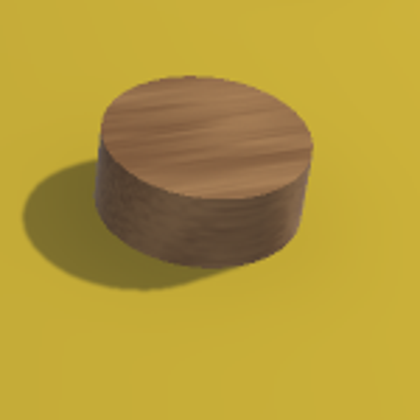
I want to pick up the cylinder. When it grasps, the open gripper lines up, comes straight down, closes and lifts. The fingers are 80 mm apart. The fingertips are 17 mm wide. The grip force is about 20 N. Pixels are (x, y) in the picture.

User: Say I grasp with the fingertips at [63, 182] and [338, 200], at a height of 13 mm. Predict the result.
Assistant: It's held firmly, and lifts cleanly.
